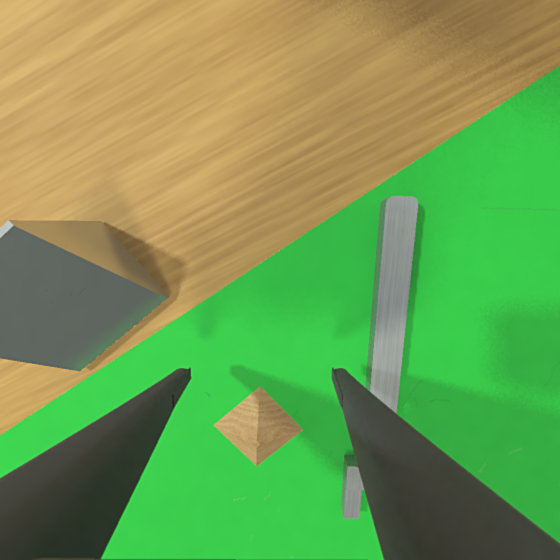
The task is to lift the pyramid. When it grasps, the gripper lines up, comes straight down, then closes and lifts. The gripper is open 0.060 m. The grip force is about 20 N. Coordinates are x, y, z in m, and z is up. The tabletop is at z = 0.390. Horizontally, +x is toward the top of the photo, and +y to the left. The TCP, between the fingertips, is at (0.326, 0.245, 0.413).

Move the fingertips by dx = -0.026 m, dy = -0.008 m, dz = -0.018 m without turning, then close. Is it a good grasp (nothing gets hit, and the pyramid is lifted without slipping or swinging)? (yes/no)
no

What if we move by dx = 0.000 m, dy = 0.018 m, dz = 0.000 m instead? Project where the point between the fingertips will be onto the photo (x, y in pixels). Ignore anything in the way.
(218, 372)

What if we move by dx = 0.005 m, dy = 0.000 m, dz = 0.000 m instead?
(261, 361)

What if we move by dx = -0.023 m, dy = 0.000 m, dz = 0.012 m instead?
(259, 440)
